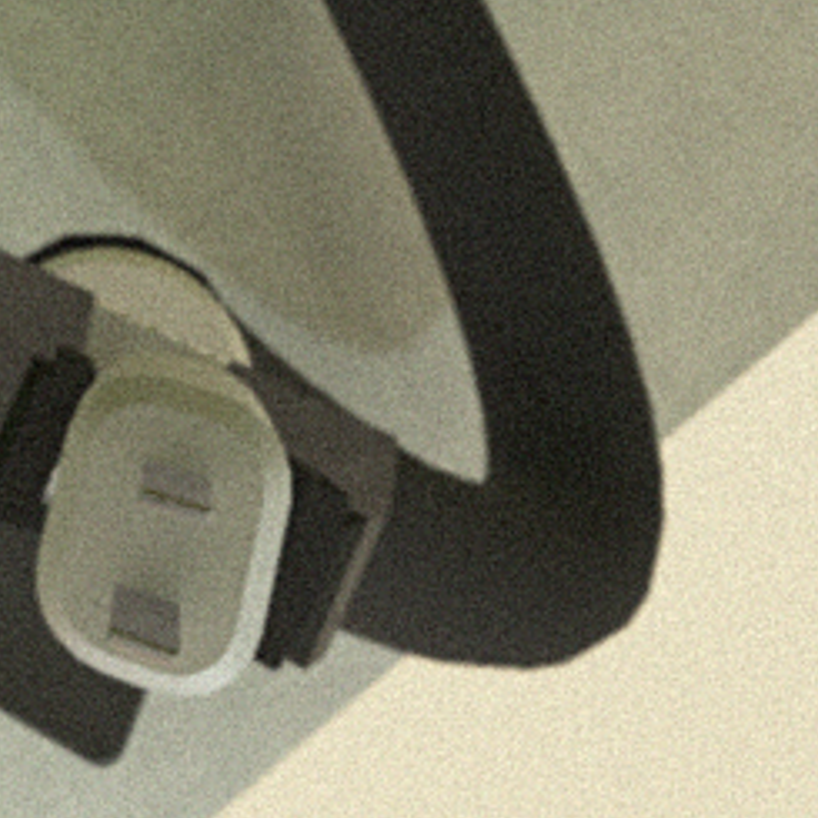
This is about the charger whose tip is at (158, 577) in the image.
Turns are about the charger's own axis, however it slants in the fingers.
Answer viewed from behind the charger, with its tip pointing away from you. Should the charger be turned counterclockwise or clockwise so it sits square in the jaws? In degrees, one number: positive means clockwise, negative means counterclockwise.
-10.5
